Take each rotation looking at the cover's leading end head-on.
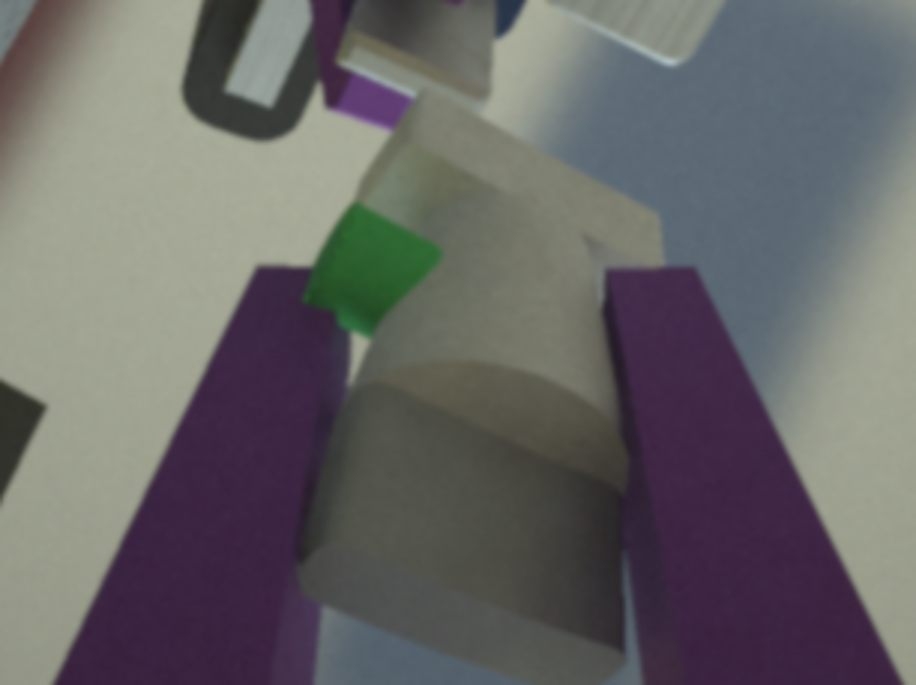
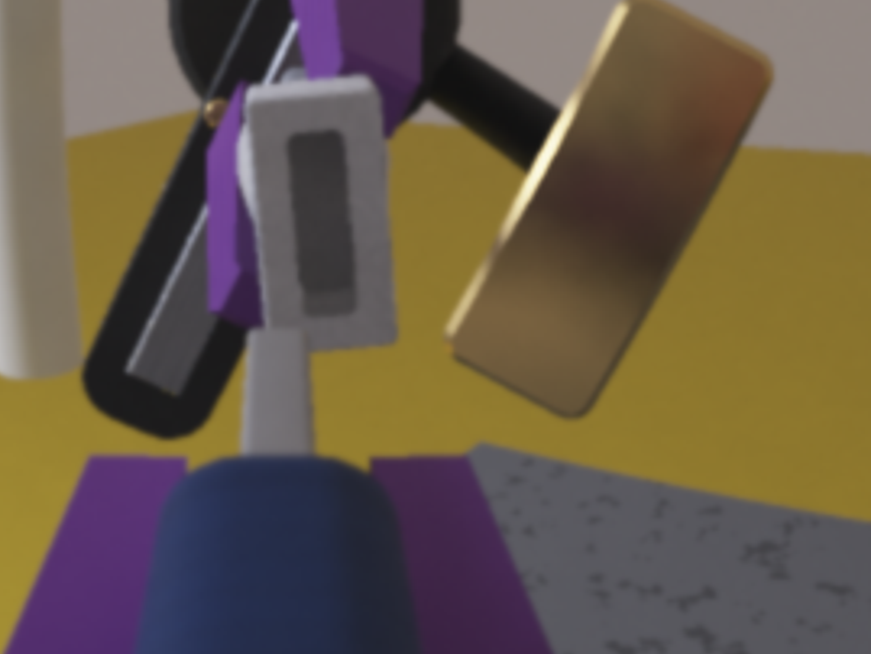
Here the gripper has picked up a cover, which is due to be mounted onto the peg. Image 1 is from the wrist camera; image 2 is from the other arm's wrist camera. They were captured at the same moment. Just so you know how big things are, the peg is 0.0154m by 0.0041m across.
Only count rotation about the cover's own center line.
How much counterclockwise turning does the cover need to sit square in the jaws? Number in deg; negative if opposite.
-30.4
